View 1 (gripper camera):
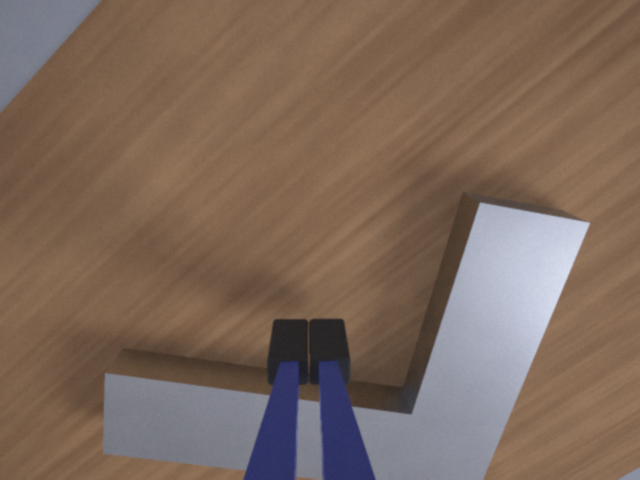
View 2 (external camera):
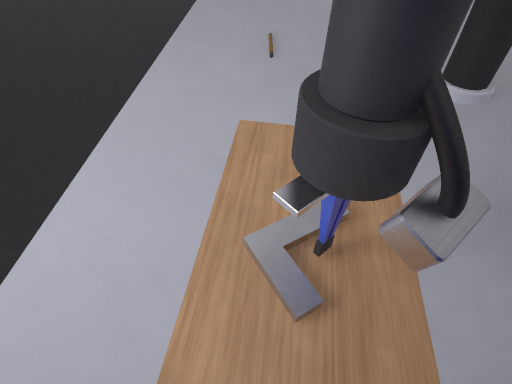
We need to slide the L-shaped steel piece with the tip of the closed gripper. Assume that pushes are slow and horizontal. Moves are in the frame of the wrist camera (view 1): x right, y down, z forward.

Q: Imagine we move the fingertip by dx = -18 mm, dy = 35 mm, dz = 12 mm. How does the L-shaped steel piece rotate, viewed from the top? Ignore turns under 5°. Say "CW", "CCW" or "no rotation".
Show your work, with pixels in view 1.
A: The push goes from (308, 330) to (249, 436).
In view 1, it goes mostly down.
The center of mass is at (365, 388).
The push's line passes left of the center of mass.
Pushing down, left of the center of mass, turns it counterclockwise.
Answer: CCW
